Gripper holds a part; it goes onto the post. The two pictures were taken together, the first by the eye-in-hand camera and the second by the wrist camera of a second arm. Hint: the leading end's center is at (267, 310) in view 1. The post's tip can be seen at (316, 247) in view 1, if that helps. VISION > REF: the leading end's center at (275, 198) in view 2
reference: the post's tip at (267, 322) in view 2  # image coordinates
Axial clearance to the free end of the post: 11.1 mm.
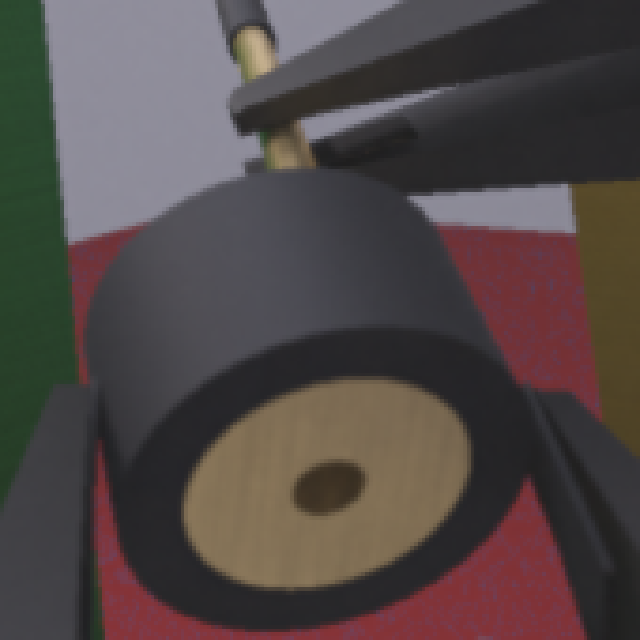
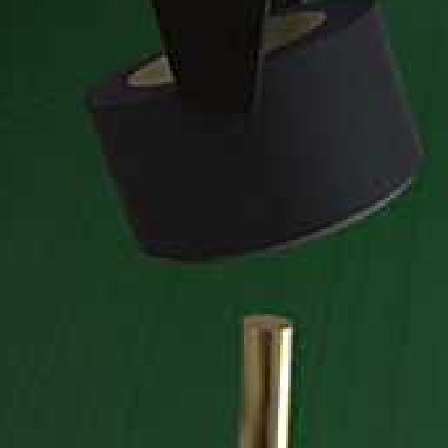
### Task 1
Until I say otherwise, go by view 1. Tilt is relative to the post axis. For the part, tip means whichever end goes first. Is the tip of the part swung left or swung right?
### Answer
It's swung left.
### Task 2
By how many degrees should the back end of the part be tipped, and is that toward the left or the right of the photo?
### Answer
5°, toward the left.
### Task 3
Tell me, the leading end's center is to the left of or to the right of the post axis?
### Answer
Left
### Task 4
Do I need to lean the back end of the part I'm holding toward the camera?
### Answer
Yes.
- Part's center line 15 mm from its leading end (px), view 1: (324, 474)
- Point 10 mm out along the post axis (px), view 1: (334, 301)
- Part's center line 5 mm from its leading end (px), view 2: (260, 152)
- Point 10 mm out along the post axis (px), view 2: (271, 220)
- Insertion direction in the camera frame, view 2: [-0.03, 0.99, 0.11]
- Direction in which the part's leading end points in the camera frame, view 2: [0.34, 0.92, 0.18]
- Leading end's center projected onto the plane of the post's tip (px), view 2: (271, 306)
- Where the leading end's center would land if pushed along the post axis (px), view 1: (254, 249)
